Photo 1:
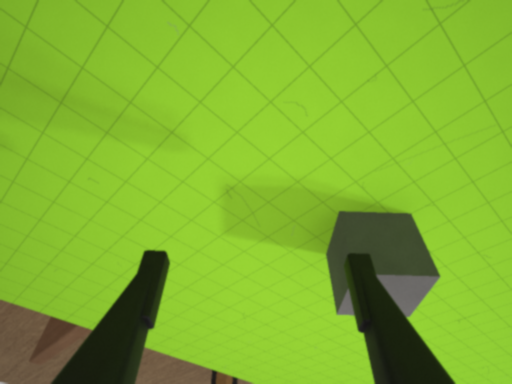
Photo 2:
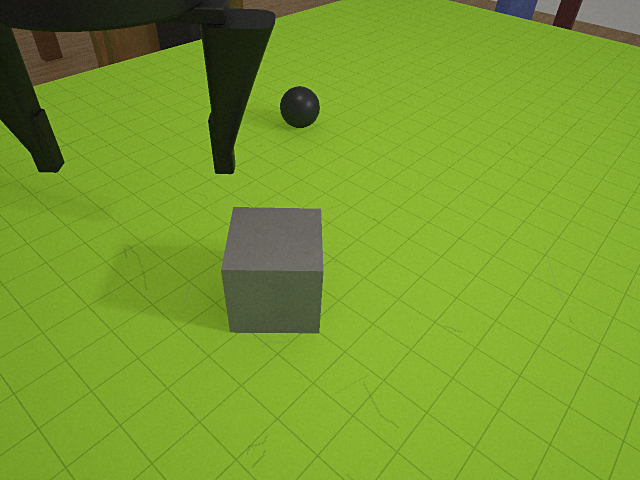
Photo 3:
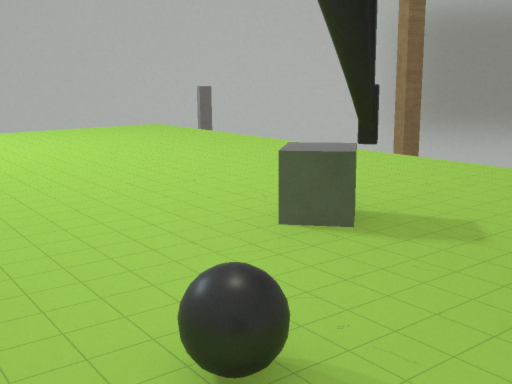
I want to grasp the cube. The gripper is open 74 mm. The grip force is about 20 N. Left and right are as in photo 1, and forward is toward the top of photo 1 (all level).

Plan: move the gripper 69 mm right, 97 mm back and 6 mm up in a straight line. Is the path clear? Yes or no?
Yes
